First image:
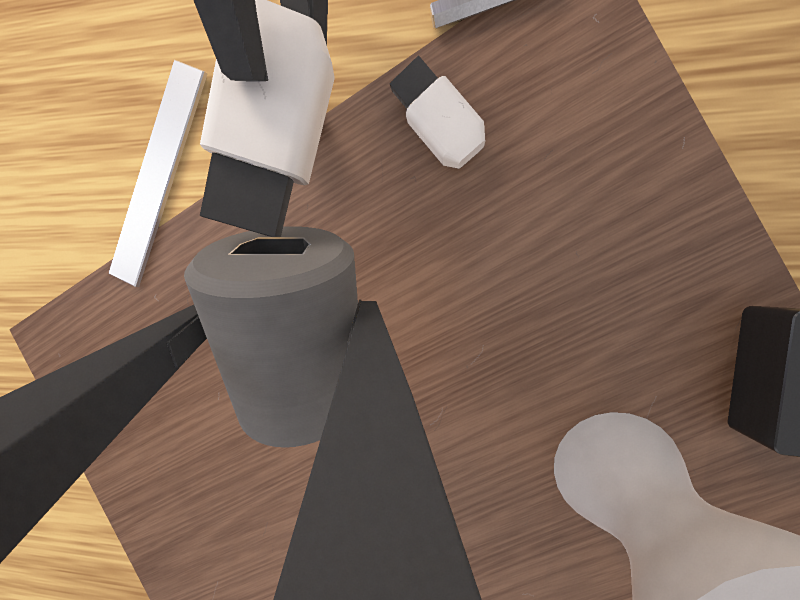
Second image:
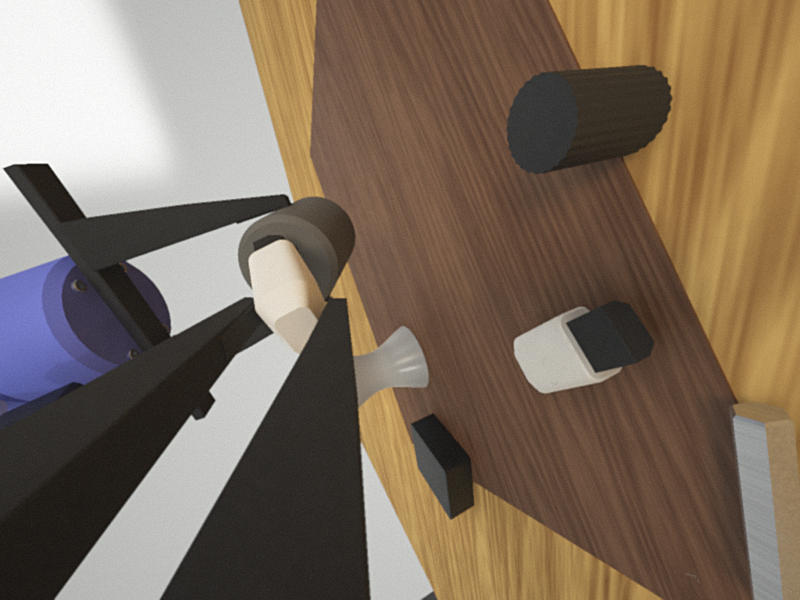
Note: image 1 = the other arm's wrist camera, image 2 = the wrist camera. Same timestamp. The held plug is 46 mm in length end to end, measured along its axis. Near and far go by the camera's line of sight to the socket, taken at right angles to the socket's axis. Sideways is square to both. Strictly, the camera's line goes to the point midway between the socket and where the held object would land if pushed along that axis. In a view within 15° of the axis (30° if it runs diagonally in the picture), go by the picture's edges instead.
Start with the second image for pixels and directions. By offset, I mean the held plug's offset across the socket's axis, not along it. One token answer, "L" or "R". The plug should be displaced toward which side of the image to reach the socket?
R
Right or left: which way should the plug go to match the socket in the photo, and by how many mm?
Right, 2 mm
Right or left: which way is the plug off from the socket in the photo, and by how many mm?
Left, 2 mm
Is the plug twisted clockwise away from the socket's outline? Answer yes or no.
No
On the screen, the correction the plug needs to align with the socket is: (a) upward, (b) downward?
(b) downward
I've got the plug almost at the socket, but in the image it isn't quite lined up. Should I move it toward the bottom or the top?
bottom
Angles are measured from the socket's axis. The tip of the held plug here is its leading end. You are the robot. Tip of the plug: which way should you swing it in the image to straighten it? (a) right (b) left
a
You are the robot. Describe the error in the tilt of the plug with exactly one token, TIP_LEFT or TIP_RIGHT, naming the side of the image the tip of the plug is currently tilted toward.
TIP_LEFT
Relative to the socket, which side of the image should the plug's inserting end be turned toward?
Right
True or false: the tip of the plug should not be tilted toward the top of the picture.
True
